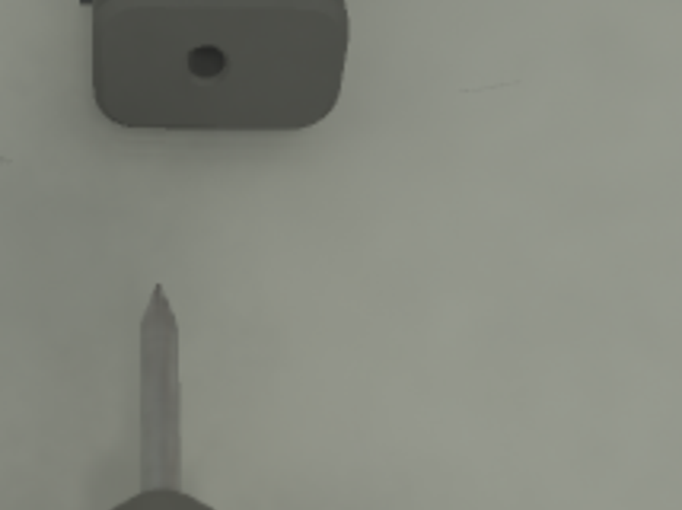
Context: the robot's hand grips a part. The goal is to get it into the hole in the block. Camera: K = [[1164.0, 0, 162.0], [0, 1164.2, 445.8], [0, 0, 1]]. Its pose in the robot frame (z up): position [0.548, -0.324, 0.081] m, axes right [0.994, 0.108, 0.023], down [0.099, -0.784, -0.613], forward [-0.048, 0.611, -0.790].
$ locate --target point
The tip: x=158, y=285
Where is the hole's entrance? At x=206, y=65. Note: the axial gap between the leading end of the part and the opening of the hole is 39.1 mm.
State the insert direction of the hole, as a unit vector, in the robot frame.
[-0.12, 0.99, 0.00]

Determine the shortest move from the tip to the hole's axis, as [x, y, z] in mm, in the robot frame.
[6.5, 0.8, -0.3]

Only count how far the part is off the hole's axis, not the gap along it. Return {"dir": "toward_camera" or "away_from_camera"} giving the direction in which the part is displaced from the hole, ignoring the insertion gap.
{"dir": "toward_camera"}

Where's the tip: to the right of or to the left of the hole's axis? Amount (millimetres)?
6.5 mm left

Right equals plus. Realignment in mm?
6.5 mm

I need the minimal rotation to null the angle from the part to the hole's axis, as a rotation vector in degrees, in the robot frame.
[0, 0, 0]

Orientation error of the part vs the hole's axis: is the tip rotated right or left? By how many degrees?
0.1° right

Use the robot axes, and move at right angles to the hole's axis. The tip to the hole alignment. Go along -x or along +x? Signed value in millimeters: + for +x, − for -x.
6.5

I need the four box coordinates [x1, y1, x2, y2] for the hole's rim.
[187, 49, 225, 81]

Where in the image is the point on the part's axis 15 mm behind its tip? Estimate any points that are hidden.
x=159, y=396

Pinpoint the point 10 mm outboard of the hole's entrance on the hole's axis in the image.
x=209, y=115

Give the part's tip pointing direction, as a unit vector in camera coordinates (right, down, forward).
[-0.01, -0.79, 0.62]

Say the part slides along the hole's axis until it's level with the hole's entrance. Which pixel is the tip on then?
x=154, y=63

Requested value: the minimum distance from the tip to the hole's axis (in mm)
6.5
